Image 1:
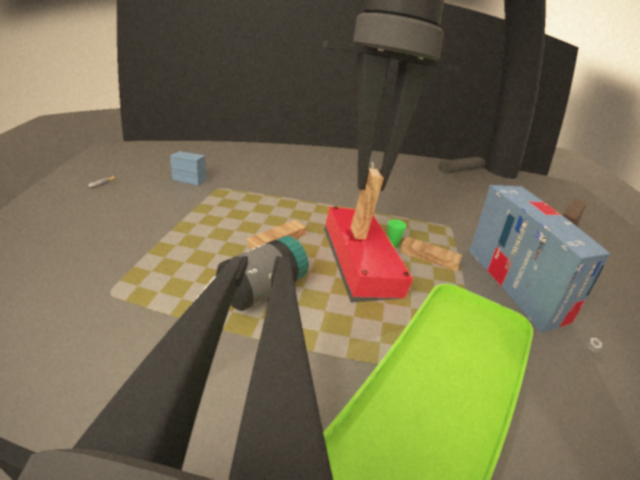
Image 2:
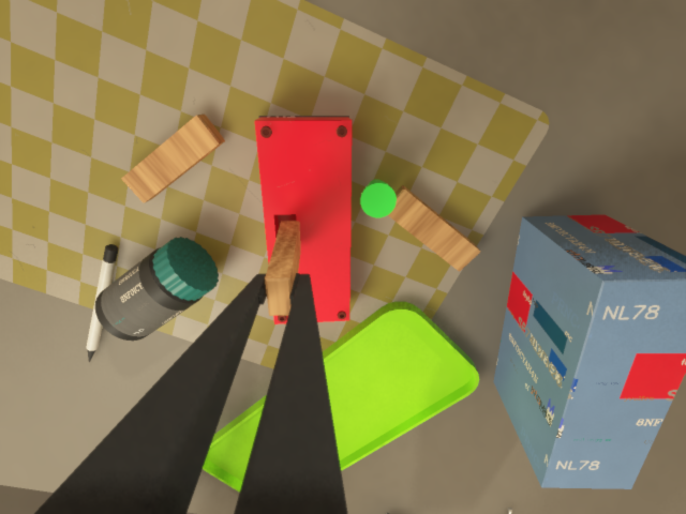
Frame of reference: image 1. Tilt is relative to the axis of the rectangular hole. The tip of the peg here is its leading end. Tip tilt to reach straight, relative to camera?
3° toward the camera.

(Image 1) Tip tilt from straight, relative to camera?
3° away from the camera.

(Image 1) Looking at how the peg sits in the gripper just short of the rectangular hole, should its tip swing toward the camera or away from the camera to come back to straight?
Its tip should swing 3° toward the camera.

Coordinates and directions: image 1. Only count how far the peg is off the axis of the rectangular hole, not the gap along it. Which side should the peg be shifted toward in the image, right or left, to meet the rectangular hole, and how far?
Left, 3 mm

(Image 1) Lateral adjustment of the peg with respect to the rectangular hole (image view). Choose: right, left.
Left
